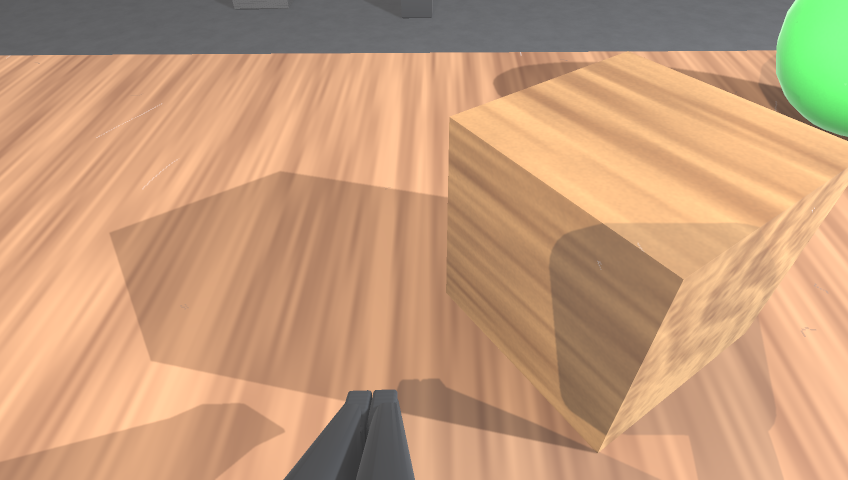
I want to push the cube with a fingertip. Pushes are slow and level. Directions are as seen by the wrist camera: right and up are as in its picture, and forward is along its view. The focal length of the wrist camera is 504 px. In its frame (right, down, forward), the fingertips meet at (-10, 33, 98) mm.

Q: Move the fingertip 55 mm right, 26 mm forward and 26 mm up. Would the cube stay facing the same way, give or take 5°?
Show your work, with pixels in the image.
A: The push goes from (373, 407) to (607, 266).
In the image, it goes mostly right.
The center of mass is at (613, 236). Projected to the push's height, it's at (603, 269).
The push's line passes through the center of mass.
Pushing right, through the center of mass, slides it with almost no turn.
Answer: Yes
